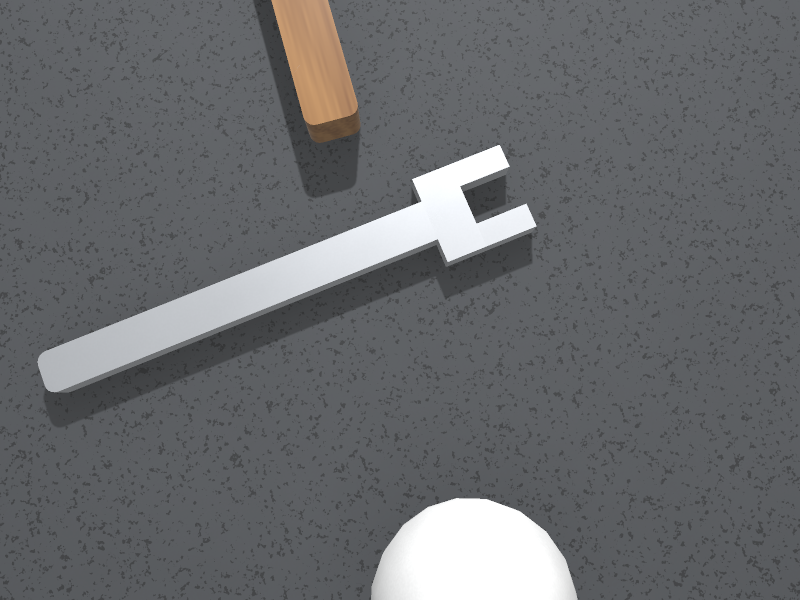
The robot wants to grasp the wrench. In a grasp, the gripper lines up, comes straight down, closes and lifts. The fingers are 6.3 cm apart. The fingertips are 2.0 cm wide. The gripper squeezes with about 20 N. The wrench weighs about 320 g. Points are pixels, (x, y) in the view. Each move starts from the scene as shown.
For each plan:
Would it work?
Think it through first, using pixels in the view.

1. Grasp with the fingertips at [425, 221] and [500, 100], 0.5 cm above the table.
Way in: a finger hits the wrench at [435, 232].
Answer: No.

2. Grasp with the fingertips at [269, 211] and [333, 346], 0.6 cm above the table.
Way in: clear.
The fingers overlap it by 0.4 cm from their tips.
Width at the pads: 1.7 cm
Once gripped, the pads press on it head-on.
Weight: about 320 g
Center of mass: [308, 271], 0.4 cm horizontally from the middle of where it's gripped
The pads can hold that.
Answer: Yes.
